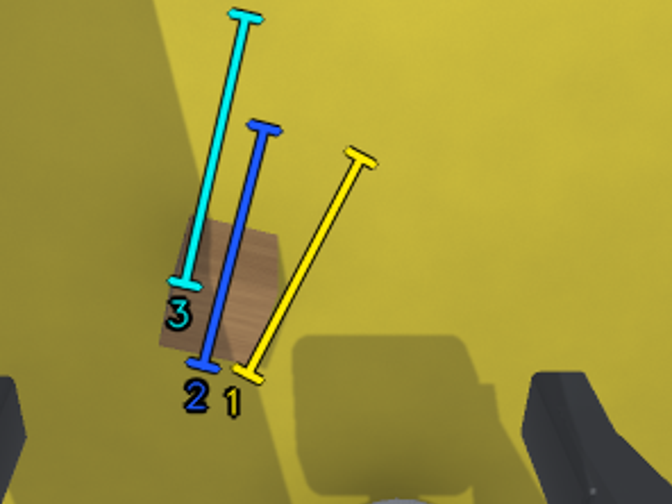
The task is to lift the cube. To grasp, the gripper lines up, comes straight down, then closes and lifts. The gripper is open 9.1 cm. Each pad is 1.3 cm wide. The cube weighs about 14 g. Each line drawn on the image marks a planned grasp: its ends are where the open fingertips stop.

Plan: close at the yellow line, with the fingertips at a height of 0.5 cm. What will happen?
A finger catches its edge, and pushes it aside.
